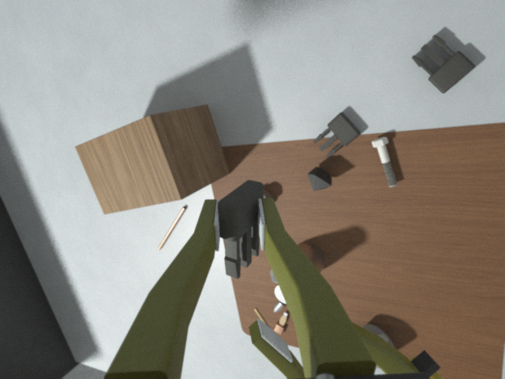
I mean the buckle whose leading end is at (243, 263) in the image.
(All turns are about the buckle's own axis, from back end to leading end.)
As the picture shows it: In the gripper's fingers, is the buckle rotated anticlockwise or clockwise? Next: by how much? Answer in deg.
31 deg clockwise

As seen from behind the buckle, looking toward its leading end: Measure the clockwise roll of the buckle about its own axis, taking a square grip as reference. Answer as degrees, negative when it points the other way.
31
